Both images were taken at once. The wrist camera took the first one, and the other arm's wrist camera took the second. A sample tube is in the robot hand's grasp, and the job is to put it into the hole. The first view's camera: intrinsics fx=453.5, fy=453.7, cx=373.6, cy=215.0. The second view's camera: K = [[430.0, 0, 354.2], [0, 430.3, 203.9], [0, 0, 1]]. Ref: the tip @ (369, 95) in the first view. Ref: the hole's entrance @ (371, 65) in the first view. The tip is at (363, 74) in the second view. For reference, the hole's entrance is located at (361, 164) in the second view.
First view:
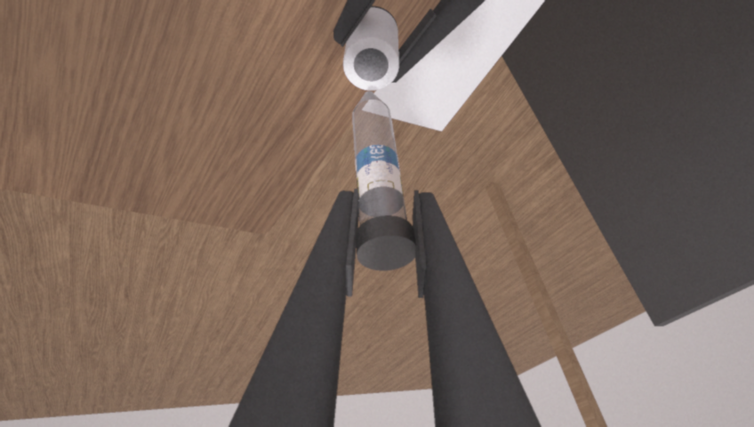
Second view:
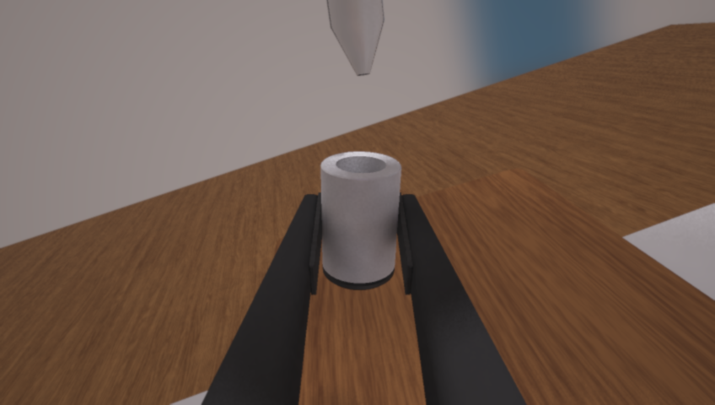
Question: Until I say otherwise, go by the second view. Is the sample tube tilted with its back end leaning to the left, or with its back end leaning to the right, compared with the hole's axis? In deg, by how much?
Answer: left, 8 deg
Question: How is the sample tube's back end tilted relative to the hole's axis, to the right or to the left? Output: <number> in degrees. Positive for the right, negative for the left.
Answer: -8
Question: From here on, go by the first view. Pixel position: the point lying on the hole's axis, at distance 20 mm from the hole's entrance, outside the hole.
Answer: (369, 84)
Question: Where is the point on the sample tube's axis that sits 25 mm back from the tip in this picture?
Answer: (373, 130)
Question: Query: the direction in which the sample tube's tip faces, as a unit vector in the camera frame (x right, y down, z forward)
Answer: [-0.07, -0.76, 0.64]
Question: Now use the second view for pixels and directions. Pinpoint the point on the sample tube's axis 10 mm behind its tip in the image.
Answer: (359, 41)
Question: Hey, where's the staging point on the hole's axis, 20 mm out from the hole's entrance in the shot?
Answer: (362, 106)
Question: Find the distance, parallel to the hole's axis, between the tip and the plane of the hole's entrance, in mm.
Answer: 30.0 mm
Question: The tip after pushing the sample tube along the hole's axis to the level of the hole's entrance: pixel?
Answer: (361, 164)
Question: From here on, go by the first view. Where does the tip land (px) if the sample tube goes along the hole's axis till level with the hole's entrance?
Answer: (371, 65)
